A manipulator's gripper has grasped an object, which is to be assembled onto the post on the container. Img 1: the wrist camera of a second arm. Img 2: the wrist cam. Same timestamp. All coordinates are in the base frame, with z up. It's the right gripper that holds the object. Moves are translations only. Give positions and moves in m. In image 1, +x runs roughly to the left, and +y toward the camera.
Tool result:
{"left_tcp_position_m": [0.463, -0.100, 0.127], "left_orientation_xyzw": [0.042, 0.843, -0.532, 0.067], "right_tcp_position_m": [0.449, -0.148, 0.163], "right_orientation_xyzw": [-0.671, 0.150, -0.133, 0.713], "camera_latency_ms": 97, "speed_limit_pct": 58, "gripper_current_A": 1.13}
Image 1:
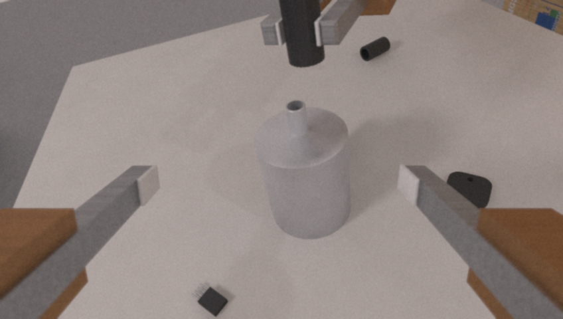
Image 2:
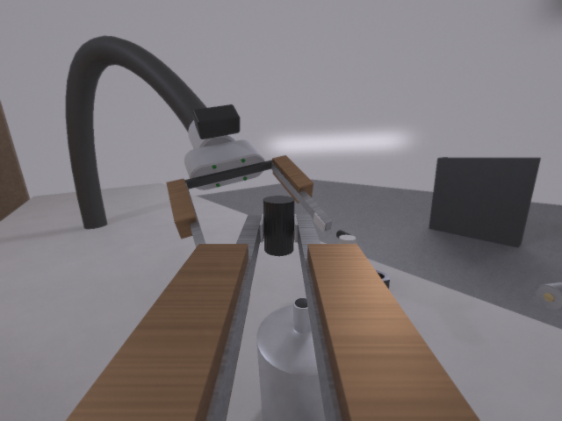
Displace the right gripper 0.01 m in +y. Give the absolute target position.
[0.449, -0.138, 0.163]
